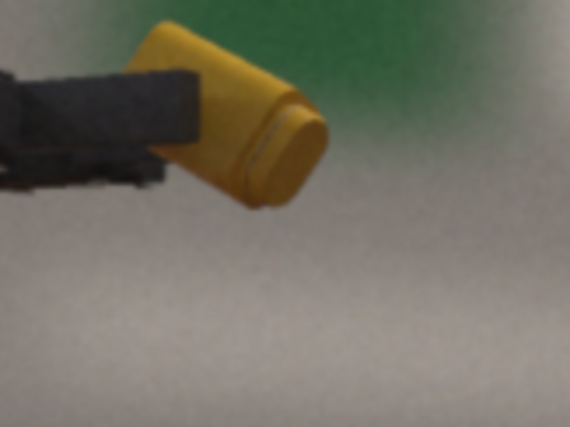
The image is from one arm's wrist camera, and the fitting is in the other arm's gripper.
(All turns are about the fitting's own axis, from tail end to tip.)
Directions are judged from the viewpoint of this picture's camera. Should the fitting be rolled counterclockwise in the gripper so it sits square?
yes

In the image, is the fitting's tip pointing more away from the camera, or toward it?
toward
